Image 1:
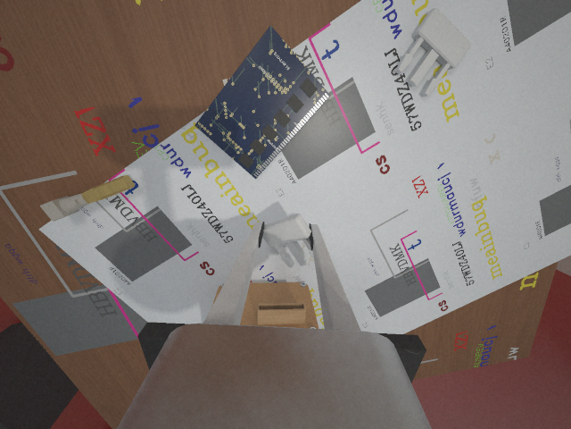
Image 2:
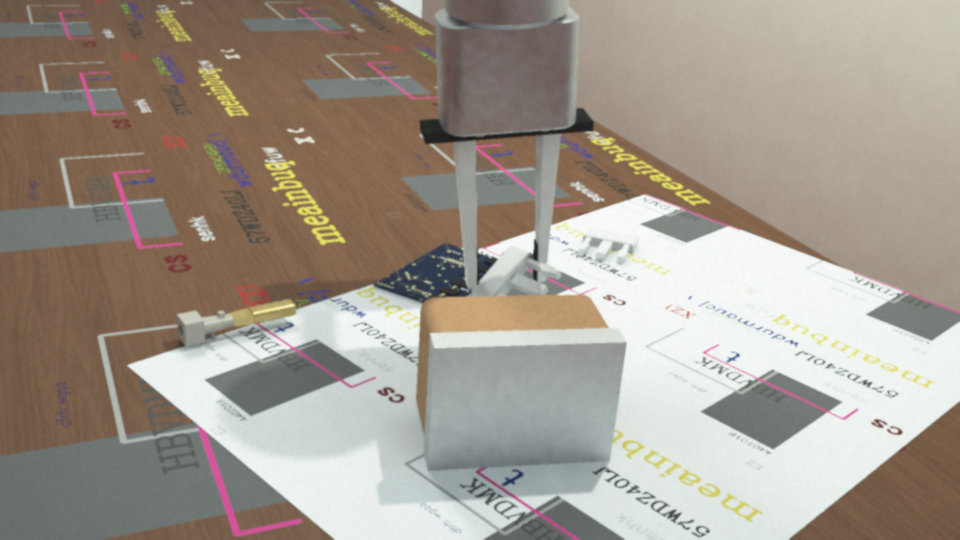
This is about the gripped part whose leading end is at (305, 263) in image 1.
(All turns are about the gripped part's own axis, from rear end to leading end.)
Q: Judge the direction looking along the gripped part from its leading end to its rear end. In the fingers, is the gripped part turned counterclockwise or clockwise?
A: Counterclockwise
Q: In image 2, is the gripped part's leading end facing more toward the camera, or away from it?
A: Toward
